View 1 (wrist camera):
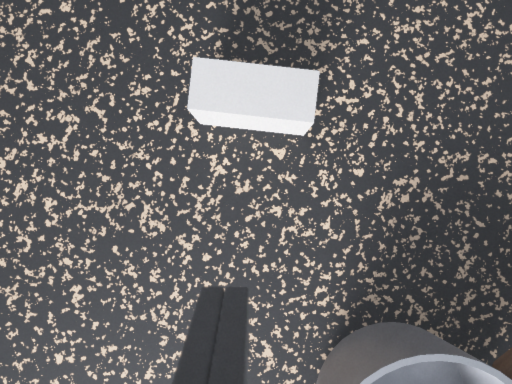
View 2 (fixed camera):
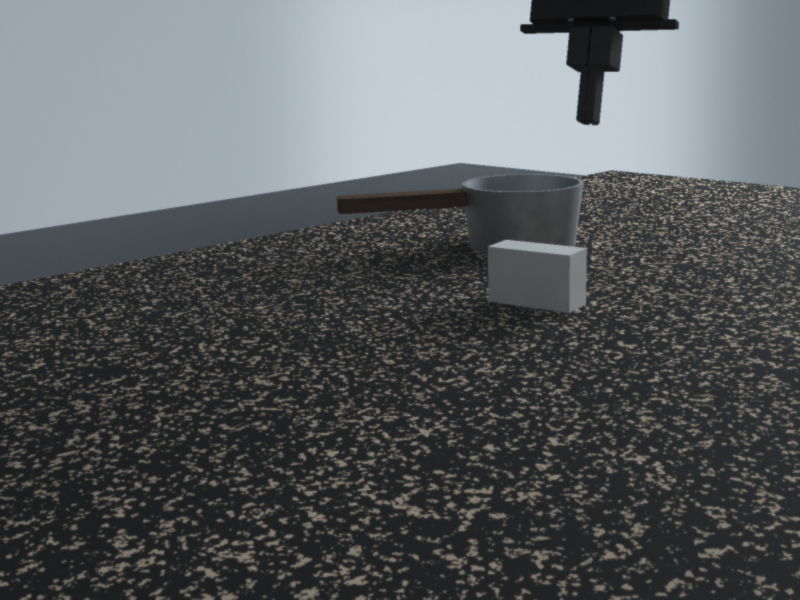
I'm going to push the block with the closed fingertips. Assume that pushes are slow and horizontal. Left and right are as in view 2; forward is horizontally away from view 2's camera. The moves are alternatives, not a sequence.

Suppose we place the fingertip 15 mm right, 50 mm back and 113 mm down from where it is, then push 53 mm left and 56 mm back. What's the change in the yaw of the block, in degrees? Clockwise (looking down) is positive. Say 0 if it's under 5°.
46

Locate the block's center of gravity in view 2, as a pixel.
(536, 275)

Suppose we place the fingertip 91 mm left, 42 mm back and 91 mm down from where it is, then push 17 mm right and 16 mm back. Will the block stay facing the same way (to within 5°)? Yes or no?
Yes

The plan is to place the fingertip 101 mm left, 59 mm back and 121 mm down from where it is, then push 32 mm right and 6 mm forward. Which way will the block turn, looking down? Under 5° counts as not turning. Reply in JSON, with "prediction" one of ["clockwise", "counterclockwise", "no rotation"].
{"prediction": "clockwise"}

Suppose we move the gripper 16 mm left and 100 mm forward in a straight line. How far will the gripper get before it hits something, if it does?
All the way

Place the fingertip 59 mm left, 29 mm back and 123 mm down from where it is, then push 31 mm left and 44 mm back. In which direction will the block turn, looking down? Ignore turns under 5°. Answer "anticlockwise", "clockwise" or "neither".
anticlockwise

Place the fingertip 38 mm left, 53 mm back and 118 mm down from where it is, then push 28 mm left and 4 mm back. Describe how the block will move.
It slides, and turns counterclockwise by about 20° (seen from above).

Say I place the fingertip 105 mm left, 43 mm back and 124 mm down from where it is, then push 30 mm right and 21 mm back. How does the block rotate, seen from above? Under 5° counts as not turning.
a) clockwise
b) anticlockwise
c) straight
c

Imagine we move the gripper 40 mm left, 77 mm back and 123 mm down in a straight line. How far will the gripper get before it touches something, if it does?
About 121 mm

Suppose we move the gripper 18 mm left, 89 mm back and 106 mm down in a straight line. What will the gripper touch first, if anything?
The block
